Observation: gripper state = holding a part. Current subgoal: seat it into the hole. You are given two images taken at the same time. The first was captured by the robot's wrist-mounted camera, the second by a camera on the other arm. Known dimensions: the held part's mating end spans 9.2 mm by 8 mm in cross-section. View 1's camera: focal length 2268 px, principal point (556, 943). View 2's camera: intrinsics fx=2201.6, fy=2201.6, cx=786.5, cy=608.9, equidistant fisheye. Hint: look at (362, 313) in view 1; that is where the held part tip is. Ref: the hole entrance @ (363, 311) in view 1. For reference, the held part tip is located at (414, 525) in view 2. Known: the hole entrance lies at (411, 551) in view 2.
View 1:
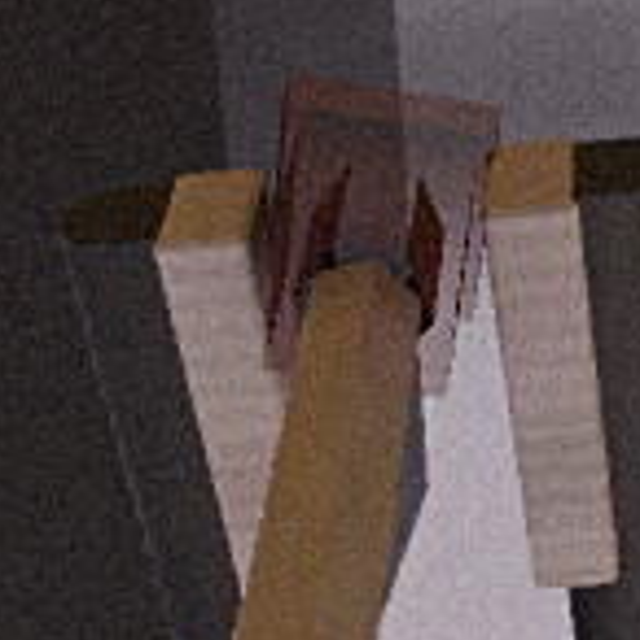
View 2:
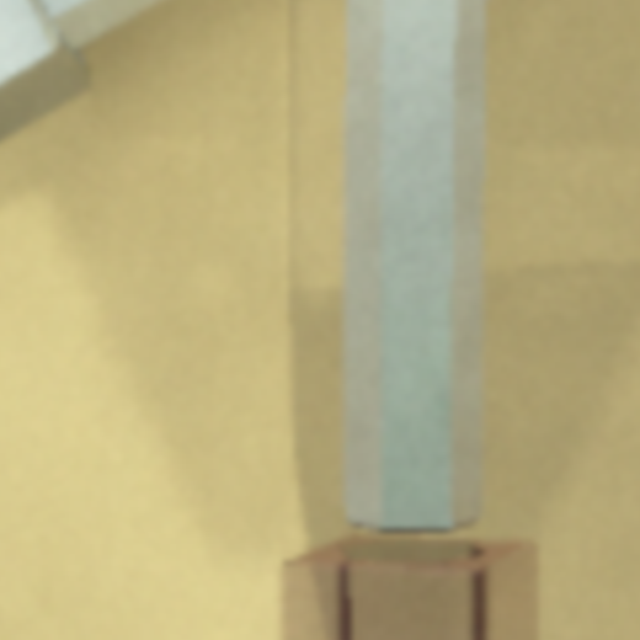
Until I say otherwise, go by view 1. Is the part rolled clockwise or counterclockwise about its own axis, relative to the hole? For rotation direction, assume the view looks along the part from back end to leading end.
Counterclockwise
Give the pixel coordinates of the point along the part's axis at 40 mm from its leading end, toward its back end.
(311, 600)
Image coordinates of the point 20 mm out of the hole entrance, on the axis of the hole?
(341, 438)
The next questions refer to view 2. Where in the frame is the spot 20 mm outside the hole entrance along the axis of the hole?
(411, 250)
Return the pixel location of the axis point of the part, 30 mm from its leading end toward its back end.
(415, 74)
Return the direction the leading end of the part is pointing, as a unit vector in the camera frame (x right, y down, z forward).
[-0.02, 0.98, 0.18]
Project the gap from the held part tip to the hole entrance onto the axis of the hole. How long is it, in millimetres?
1.7 mm
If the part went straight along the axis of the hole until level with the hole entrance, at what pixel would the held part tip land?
(414, 549)
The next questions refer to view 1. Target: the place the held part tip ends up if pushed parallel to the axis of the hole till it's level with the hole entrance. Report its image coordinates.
(364, 304)
